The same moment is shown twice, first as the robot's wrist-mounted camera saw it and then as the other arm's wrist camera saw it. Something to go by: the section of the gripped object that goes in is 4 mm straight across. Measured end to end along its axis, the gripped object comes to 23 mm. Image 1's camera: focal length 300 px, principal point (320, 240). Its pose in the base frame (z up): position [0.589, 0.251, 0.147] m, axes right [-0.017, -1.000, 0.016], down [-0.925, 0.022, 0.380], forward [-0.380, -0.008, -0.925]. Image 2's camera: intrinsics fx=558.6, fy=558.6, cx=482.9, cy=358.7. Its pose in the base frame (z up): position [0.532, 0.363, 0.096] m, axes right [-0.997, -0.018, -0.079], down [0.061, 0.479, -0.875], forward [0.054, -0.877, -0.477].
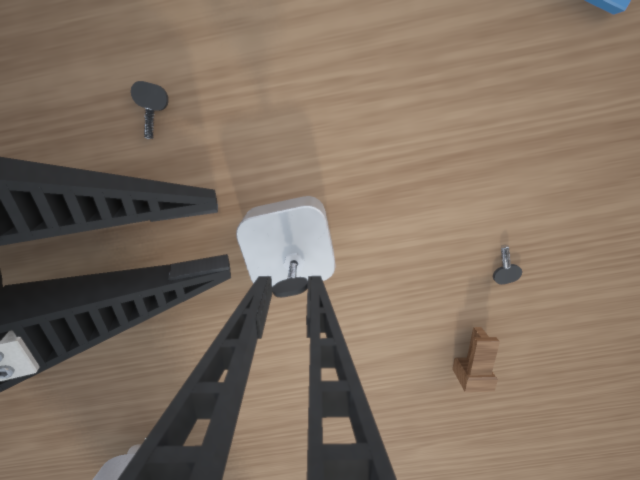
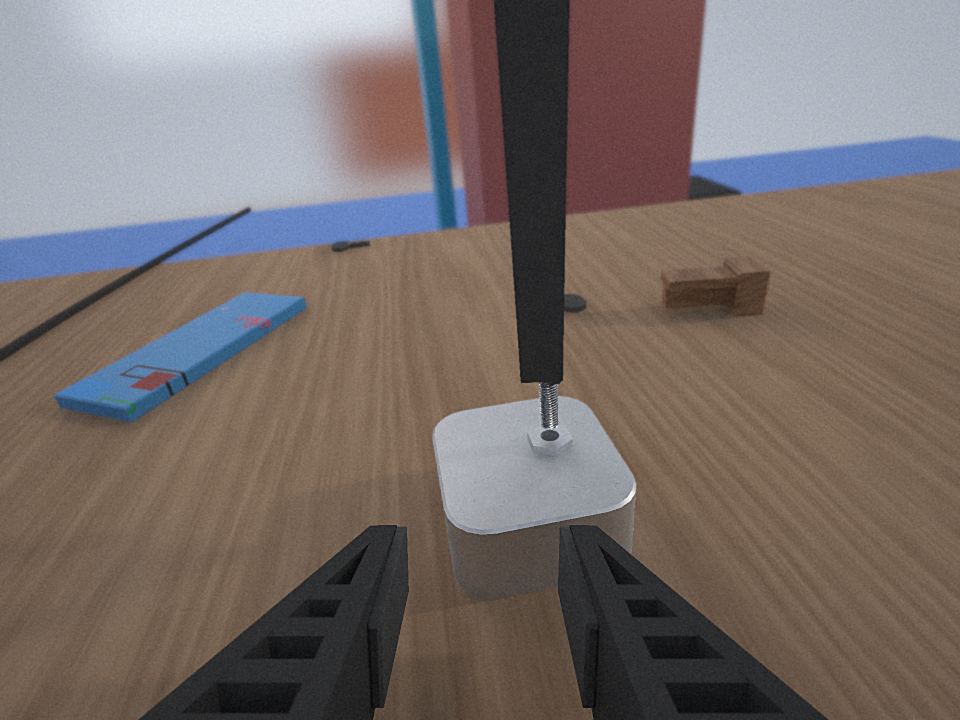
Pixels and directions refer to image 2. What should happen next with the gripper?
It's lined up and straight, so slide it straight in.
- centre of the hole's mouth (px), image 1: (293, 264)
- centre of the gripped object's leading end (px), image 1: (293, 266)
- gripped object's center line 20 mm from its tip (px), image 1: (290, 290)
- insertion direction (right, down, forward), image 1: [-0.02, -0.38, 0.92]
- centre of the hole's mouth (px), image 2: (549, 435)
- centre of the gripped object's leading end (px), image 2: (549, 424)
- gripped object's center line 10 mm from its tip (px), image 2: (548, 386)
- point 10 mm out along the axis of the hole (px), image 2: (548, 397)
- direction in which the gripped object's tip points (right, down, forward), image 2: [0.08, 0.88, 0.48]
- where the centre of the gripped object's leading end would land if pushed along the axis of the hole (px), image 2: (549, 435)
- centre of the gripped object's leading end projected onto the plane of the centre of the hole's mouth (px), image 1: (293, 264)

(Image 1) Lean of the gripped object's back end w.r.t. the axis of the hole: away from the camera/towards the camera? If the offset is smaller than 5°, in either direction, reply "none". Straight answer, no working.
none
